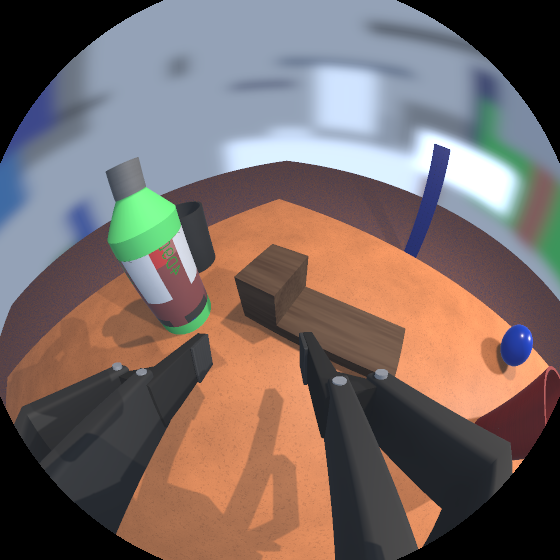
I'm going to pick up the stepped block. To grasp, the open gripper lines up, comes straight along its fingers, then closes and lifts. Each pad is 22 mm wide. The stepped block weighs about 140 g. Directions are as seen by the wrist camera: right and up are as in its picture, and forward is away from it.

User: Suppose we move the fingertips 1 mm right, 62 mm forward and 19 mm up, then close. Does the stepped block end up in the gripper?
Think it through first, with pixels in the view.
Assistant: Open fingertips: [234, 307] and [294, 305]
Their height above the table: 28 mm
Way in: clear.
The fingers overlap it by 25 mm from their tips.
They meet a corner or a slope.
That's too steep for friction to hold.
Answer: No.

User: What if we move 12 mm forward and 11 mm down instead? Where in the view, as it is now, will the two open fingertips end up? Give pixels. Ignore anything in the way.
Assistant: [218, 358] and [297, 358]

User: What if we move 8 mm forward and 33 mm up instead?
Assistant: [212, 296] and [298, 293]

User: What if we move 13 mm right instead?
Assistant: [230, 351] and [320, 348]

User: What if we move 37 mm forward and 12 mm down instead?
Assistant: [227, 347] and [294, 346]

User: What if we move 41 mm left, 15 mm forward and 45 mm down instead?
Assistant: [177, 387] and [240, 394]

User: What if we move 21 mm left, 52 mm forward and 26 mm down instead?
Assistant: [210, 354] and [269, 355]

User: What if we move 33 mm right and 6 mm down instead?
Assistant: [262, 361] and [349, 354]

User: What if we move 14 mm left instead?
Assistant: [191, 347] and [276, 349]
